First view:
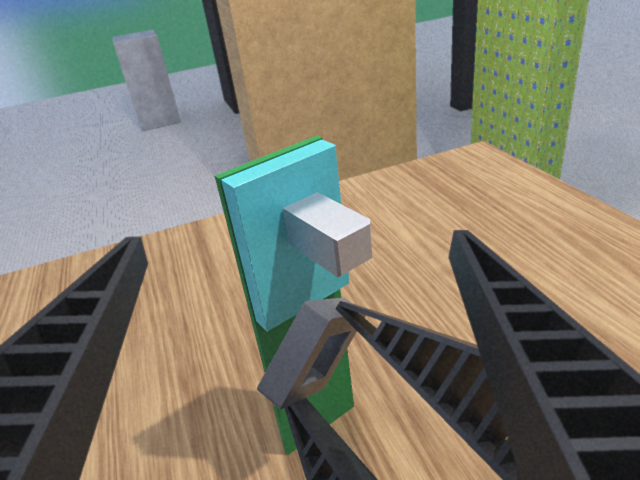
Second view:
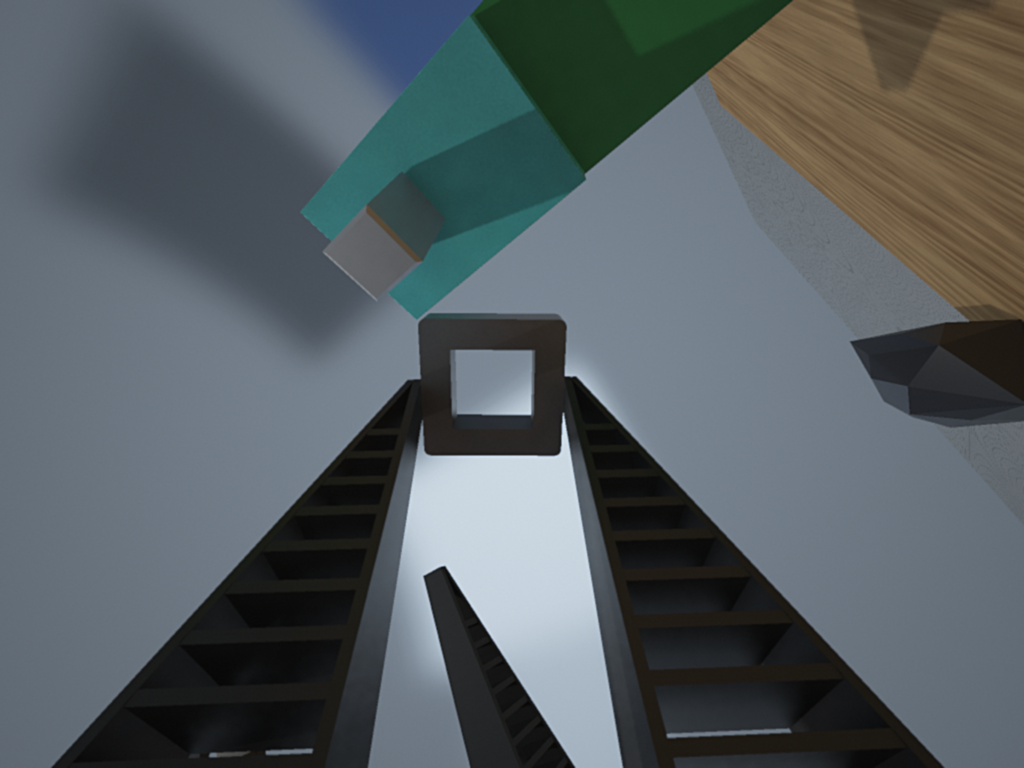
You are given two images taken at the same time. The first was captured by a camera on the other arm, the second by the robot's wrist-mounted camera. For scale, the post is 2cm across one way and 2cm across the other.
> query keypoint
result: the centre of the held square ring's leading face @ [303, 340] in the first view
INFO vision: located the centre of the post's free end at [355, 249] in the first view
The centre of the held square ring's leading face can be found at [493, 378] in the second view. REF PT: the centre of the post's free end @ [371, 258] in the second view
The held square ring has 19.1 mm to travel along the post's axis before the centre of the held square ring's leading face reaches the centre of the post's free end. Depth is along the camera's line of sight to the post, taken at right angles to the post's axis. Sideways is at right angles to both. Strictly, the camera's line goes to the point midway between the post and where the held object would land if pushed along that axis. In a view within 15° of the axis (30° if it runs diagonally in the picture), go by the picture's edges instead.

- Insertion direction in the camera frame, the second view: [0.06, -0.60, 0.79]
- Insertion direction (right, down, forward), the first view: [-0.60, -0.38, 0.70]
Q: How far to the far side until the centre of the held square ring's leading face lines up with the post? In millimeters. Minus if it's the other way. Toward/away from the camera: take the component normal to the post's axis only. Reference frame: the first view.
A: 16
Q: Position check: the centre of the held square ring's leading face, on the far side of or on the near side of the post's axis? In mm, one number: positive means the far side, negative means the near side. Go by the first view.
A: -16
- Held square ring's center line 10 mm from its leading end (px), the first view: [324, 356]
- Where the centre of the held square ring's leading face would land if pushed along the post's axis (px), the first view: [275, 315]
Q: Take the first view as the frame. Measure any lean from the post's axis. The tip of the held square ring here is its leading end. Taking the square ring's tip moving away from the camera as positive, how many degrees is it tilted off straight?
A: -21°
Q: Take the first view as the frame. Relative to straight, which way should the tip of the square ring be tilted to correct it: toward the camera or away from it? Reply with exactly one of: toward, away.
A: away
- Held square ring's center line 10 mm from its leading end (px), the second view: [492, 389]
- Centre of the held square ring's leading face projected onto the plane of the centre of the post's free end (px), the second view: [499, 341]
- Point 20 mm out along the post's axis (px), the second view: [346, 289]
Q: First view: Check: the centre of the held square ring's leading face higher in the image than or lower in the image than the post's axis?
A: Lower
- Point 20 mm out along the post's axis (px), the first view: [388, 269]
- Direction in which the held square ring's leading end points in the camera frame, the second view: [-0.01, -0.28, 0.96]
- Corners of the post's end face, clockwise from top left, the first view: [337, 240], [369, 223], [372, 257], [341, 275]
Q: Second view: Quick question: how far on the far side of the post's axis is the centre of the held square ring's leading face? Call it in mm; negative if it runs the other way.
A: 9
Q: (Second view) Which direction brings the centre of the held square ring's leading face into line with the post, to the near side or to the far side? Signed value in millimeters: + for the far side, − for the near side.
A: -9
